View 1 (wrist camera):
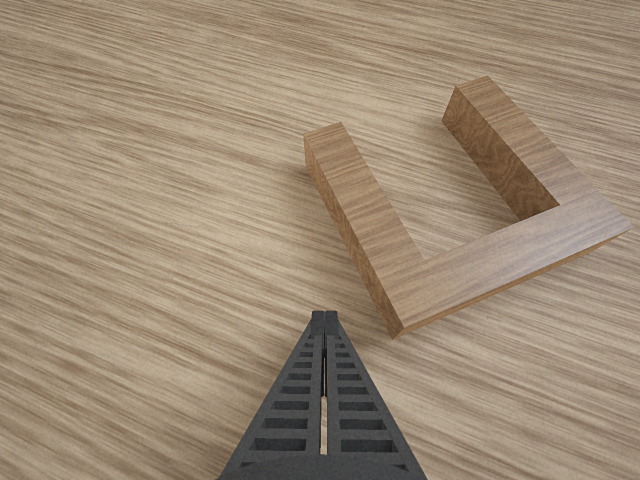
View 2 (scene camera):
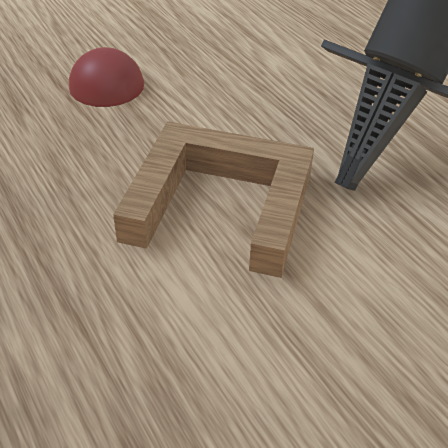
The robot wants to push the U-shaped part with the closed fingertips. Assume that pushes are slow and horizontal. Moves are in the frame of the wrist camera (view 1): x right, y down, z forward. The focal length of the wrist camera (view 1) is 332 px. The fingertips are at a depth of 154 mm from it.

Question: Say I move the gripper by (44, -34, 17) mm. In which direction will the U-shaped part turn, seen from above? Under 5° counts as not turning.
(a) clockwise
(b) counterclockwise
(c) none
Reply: c

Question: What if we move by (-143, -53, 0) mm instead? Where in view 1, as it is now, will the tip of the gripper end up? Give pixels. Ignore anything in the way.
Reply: (16, 217)
